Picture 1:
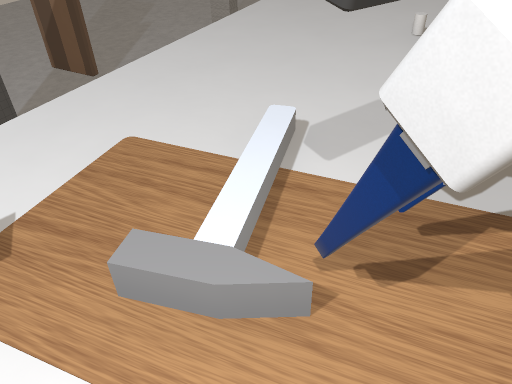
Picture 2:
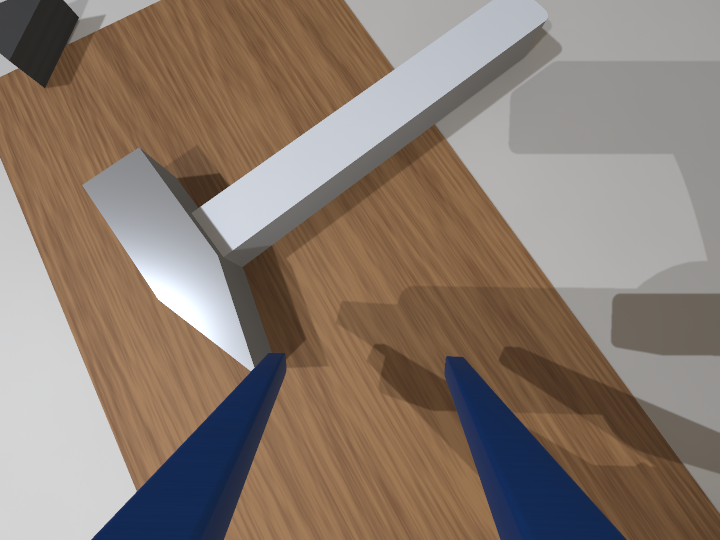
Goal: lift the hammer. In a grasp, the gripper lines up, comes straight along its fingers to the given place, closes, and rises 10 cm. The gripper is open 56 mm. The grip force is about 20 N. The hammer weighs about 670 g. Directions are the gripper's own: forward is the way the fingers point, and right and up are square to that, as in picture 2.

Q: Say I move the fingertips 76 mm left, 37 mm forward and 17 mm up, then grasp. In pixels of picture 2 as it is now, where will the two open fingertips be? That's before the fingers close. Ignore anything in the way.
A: [135, 276] and [259, 278]

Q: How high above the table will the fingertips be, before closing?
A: 18 mm

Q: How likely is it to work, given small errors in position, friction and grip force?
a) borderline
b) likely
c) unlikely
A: a
